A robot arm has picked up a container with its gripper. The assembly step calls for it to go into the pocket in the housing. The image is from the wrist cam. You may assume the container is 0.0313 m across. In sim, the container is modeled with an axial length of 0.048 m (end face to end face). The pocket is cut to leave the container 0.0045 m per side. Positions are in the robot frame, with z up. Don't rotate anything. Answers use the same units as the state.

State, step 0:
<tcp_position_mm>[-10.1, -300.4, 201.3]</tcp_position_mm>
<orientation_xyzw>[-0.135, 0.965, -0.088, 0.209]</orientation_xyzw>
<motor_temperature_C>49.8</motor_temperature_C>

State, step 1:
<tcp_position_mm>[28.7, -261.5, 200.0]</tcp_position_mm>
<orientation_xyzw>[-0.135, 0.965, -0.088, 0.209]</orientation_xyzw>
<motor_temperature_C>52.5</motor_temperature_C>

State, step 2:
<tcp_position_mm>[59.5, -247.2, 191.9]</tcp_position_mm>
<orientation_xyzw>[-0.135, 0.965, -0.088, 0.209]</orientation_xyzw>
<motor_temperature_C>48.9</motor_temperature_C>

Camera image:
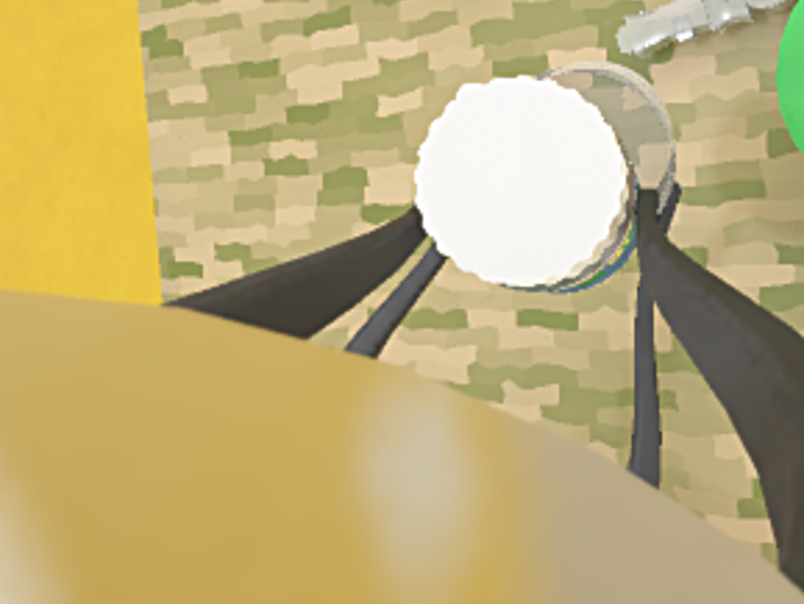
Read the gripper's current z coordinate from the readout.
191.9 mm
